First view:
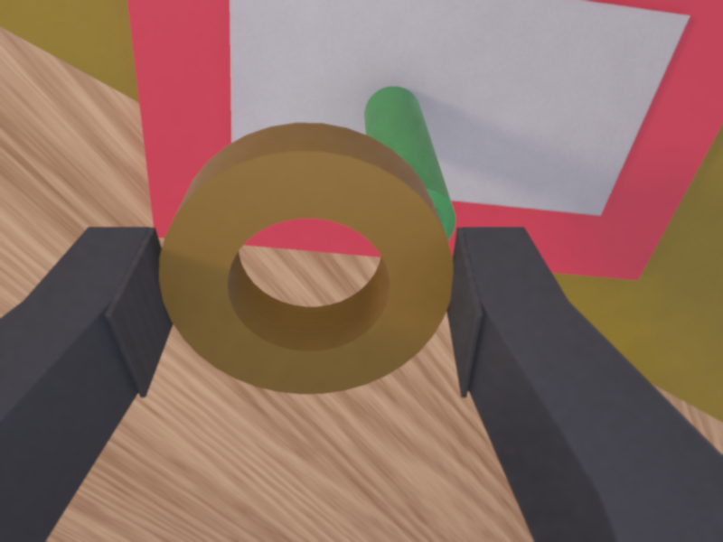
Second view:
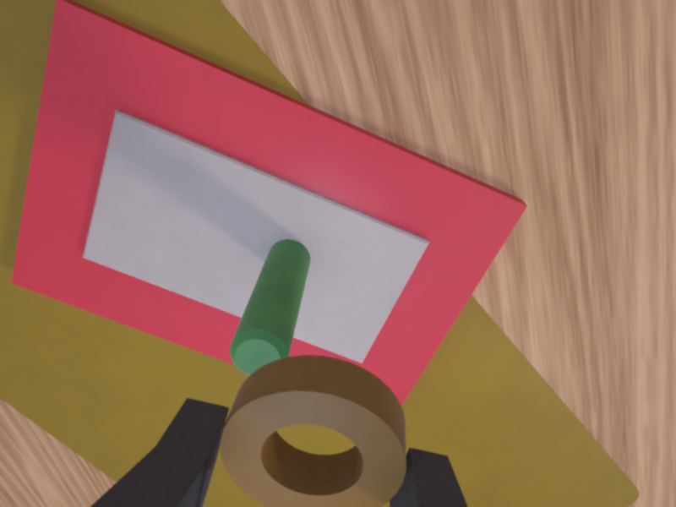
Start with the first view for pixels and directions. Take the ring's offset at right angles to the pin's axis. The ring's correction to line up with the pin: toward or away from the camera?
Away
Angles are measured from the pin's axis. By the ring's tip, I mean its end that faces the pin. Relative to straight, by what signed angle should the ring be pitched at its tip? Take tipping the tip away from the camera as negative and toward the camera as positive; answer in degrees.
+4°
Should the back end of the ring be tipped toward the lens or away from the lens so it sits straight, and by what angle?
Away from the lens, 4°
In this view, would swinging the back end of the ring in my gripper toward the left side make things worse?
No
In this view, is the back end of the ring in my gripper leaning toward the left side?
No
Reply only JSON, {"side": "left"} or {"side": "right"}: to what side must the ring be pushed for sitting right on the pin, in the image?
{"side": "right"}
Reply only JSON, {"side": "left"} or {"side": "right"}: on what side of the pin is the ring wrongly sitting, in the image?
{"side": "left"}
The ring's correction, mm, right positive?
19.7 mm
